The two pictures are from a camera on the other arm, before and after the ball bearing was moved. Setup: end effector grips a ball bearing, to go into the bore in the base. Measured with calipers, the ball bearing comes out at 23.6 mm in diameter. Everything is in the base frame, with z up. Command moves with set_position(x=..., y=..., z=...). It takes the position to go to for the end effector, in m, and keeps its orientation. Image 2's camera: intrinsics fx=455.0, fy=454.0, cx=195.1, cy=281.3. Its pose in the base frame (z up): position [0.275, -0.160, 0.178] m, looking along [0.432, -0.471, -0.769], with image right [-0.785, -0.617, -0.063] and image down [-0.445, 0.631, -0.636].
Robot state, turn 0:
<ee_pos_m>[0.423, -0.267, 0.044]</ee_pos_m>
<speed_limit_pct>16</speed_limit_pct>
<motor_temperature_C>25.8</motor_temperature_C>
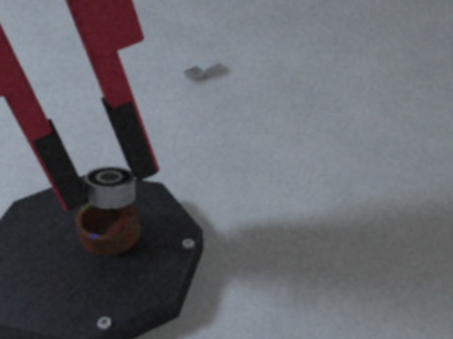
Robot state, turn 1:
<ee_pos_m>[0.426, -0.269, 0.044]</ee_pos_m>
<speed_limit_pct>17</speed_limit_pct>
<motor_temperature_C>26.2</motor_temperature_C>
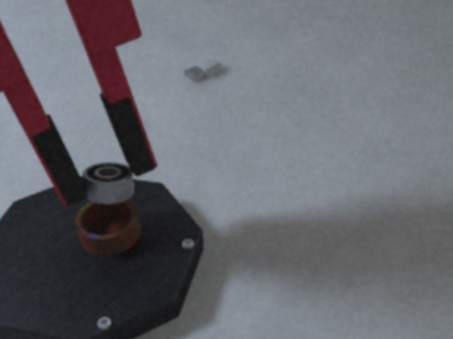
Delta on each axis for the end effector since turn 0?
[0.003, -0.002, 0.000]

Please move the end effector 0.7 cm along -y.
set_position(x=0.426, y=-0.276, z=0.044)

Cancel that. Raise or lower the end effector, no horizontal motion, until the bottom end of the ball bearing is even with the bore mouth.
set_position(x=0.426, y=-0.269, z=0.034)
